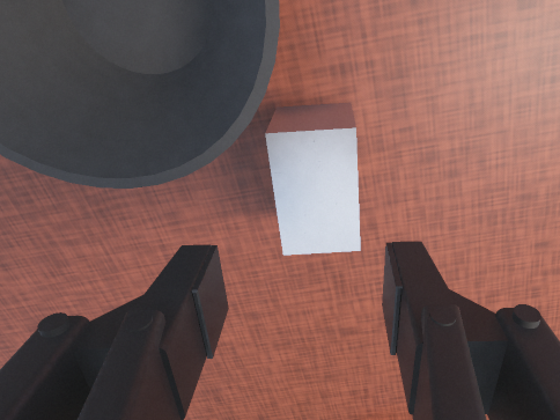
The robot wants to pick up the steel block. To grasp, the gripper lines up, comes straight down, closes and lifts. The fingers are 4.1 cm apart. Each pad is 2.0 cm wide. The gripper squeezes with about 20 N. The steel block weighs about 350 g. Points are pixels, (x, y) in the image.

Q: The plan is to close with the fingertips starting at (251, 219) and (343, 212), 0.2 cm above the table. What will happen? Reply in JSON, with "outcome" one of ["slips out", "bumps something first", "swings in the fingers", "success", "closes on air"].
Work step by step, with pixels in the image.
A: Way in: a finger hits the steel block at (347, 230).
Answer: {"outcome": "bumps something first"}
